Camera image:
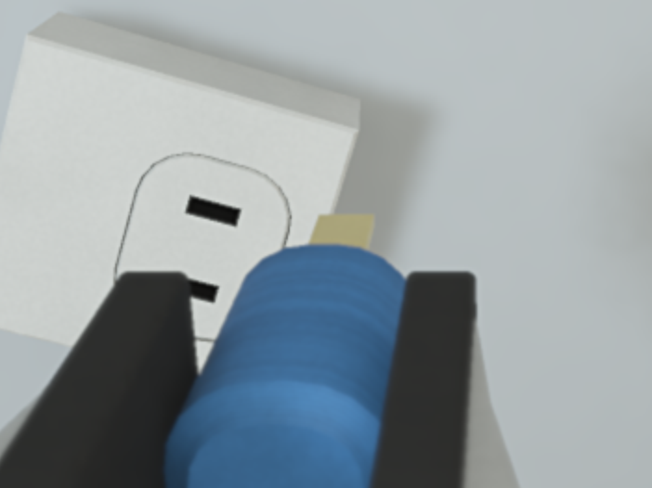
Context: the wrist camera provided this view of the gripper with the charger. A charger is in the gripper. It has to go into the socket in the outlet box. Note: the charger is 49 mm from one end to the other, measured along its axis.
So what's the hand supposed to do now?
Swing the charger's tail end 4.8° right and 4.3° to the near side, pivoting on its tip. Twist it 18.5° clockwise, as seen from its tail end. Shift the charger 19 mm left and 17 mm to the far side. Then guide it straight in.
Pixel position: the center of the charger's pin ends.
(349, 269)
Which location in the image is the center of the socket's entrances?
(202, 250)
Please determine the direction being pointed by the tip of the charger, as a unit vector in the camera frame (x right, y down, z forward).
[-0.01, -0.33, 0.94]
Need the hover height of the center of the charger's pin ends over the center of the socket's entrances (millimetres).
41
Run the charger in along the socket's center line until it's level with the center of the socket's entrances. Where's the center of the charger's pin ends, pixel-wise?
(354, 169)
